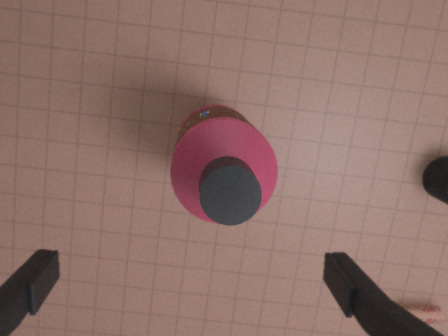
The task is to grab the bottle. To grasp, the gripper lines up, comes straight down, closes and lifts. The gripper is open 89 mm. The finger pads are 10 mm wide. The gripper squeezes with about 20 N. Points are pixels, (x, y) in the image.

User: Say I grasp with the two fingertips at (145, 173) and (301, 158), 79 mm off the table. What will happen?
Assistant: It's held firmly, and lifts cleanly.
